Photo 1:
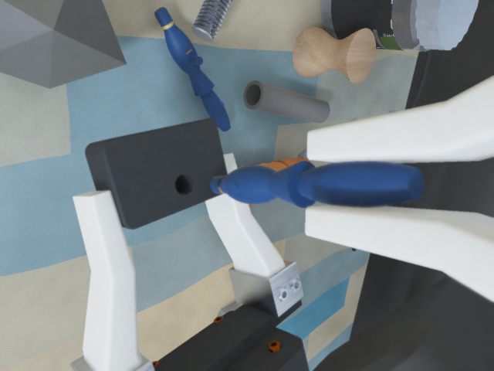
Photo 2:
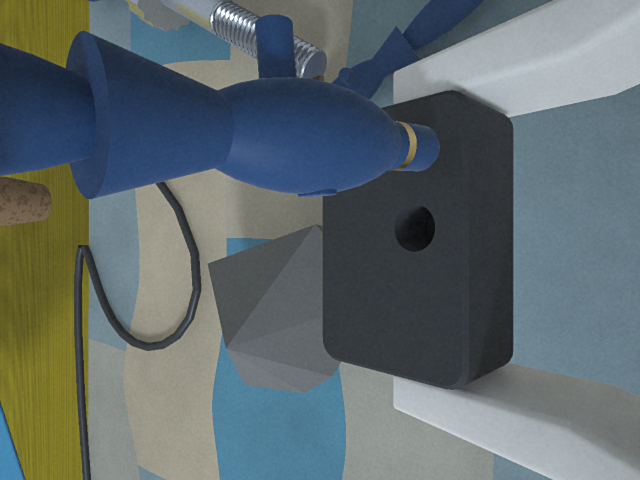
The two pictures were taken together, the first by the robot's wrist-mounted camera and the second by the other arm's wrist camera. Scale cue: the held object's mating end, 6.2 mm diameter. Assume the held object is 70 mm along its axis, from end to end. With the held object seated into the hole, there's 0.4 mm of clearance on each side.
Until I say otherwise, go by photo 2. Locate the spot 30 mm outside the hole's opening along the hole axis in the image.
(245, 222)
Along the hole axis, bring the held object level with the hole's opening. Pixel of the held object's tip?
(433, 151)
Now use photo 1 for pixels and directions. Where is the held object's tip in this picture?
(216, 184)
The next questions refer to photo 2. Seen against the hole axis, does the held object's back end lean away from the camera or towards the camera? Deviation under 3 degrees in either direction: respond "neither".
neither
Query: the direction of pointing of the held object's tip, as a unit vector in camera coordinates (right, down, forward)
[0.74, -0.09, 0.67]
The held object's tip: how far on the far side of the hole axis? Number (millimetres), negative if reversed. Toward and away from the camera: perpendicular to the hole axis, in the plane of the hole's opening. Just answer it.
-1
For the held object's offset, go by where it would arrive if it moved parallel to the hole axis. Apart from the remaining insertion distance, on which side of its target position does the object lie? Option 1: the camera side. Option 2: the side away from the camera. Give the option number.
1
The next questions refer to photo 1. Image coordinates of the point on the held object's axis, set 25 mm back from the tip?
(260, 184)
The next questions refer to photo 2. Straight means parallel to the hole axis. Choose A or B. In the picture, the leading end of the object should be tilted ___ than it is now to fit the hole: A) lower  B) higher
A
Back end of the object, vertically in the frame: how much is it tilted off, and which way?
5.5°, down
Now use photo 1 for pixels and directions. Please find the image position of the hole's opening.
(184, 184)
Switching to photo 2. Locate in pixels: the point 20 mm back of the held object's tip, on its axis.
(316, 139)
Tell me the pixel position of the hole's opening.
(414, 228)
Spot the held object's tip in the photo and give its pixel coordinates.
(424, 148)
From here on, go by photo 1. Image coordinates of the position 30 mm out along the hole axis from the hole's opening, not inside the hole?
(243, 186)
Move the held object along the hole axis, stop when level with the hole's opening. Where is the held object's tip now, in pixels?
(211, 184)
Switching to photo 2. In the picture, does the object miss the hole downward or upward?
It misses upward in the picture.
